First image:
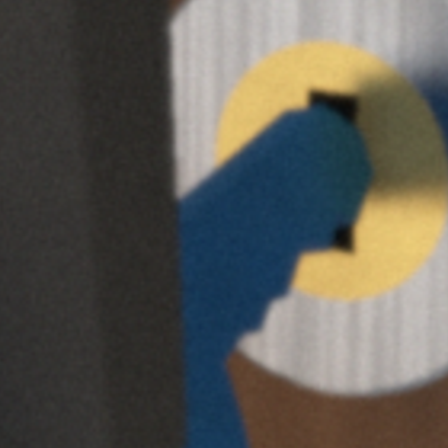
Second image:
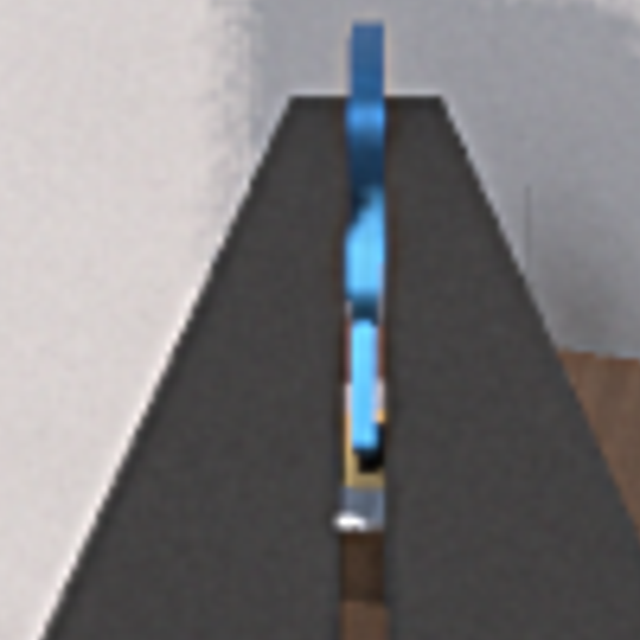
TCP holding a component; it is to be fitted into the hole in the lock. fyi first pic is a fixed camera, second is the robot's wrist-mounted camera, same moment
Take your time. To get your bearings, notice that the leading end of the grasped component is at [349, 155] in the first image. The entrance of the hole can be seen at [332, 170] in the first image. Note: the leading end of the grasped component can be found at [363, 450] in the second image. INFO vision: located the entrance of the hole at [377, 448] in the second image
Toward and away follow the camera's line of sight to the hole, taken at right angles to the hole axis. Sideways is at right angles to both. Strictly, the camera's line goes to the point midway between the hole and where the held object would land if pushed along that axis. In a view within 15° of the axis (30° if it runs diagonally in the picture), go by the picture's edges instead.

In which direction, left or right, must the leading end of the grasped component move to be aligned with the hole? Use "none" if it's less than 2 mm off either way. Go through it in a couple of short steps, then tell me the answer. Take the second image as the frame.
Tip at [363, 450], hole at [377, 448]
Gap along the axis ≈ 0.4 mm
Pushed straight in, it lands at [363, 453]
Its miss has a component of 13.4 px left
Scale that way ≈ 9.27 px/mm
Offset = 13.4 / 9.27 = 1.4 mm
Final answer: none
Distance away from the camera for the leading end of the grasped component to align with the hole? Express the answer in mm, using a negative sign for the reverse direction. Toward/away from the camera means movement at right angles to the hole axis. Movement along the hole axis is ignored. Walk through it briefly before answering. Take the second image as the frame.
The second image: tip at [363, 450], hole at [377, 448]
The first image: tip at [349, 155], hole at [332, 170]
Let g be the gap along the axis, d the offset away from the second image's camera, and s the offset to the right in the second image
s ≈ -1.4 mm
In the second image it looks -0.2 mm out along the axis: 0.77 g + 0.64 d = -0.2
In the first image it looks -0.4 mm across the axis (down is positive): 0.96 d - 0.28 s = -0.4
Solving: g = 0.4 mm, d = -0.8 mm
Final answer: 0.8
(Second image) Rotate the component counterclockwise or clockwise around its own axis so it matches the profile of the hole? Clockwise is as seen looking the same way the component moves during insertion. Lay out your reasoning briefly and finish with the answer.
Across its tip, its midline runs from [353, 450] to [374, 450]
Matched to the hole, that would run from [353, 449] to [373, 452]
So it's rolled about 14° counterclockwise
Final answer: Clockwise
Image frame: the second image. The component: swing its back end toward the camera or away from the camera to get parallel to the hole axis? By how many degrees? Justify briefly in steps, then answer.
If it were straight, the component would be seen about 50° from end-on
It's seen about 60° from end-on
Its back end leans 60 - 50 = 10° away from the camera, so its tip points toward the camera
Final answer: Toward, 10 deg
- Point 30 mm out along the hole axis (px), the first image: [31, 314]
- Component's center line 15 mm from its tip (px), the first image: [218, 271]
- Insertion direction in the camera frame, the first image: [0.36, -0.13, 0.92]
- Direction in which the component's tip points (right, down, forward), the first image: [0.33, -0.30, 0.90]
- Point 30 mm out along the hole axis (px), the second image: [378, 216]
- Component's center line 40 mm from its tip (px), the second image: [366, 100]
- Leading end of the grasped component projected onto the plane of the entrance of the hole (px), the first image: [353, 153]
